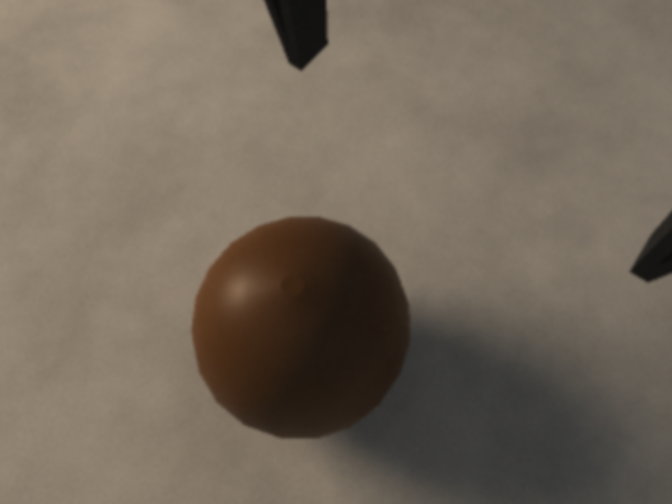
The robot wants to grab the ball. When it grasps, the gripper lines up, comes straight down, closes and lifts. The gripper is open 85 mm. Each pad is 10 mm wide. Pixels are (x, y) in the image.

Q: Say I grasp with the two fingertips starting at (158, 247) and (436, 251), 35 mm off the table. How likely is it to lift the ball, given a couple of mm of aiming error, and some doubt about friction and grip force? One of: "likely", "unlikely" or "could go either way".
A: could go either way
